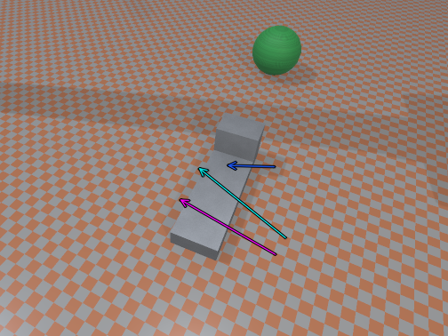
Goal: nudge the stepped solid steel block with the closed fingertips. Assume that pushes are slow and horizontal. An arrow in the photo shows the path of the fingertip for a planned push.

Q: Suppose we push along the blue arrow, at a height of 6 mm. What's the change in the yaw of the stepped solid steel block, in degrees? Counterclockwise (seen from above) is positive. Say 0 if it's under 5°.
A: 21
